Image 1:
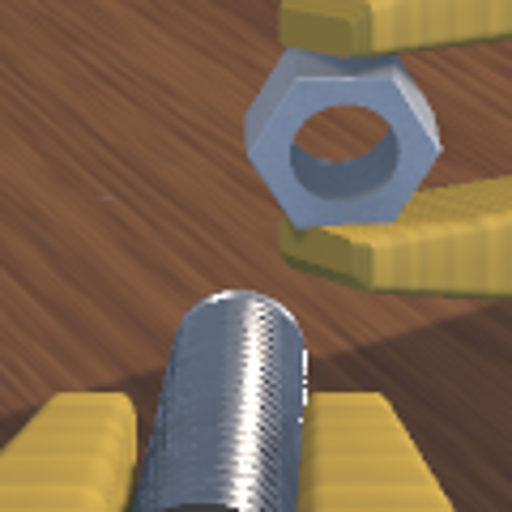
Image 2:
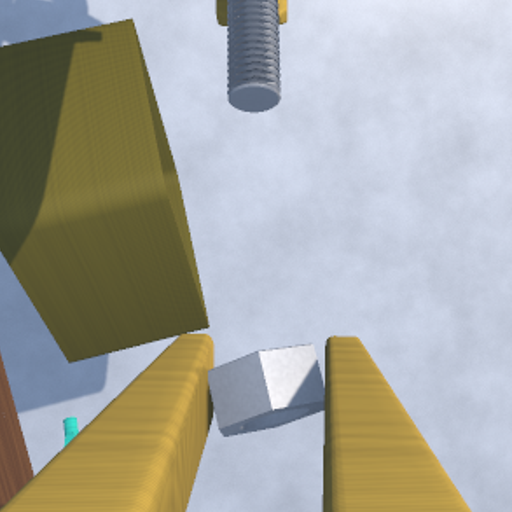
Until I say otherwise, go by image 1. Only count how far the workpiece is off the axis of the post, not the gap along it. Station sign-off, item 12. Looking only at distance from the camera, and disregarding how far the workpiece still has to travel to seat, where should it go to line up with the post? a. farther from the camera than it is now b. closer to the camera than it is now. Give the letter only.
a
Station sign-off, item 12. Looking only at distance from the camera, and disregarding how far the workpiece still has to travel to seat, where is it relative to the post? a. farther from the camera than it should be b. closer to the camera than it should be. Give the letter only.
b
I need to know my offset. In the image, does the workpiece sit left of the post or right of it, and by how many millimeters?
Right of it, 8.6 mm
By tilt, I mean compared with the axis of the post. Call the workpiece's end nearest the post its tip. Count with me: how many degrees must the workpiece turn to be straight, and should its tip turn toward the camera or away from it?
12 degrees, toward the camera.
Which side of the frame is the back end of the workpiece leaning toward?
Left
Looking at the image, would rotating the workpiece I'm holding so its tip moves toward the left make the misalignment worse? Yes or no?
No
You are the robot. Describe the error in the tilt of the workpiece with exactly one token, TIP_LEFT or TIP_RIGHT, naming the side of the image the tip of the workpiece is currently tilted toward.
TIP_RIGHT
